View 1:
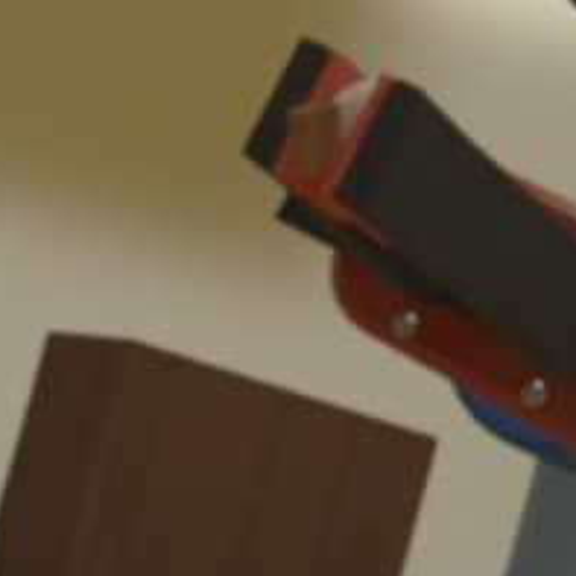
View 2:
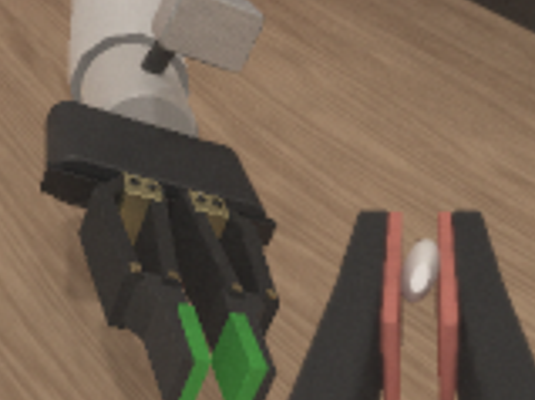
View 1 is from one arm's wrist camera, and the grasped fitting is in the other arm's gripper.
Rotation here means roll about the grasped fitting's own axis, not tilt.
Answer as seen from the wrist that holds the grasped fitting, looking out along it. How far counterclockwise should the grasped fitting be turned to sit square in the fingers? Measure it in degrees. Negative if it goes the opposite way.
18
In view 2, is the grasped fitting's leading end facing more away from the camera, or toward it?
away
